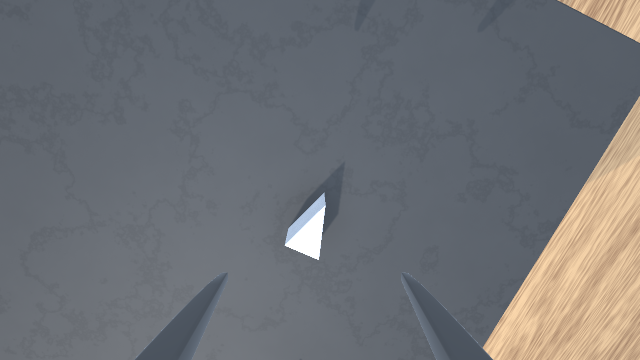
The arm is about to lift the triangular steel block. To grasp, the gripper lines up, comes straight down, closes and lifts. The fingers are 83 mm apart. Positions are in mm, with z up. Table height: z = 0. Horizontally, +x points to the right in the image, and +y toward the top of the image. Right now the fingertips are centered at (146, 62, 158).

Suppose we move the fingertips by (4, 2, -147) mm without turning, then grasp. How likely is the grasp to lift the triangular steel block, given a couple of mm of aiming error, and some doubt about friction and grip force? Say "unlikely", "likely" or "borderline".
borderline

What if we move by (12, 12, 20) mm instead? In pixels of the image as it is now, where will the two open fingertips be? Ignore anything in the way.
(242, 273) and (442, 273)

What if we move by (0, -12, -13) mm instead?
(235, 283) and (393, 283)

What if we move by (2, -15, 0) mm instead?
(234, 304) and (403, 304)
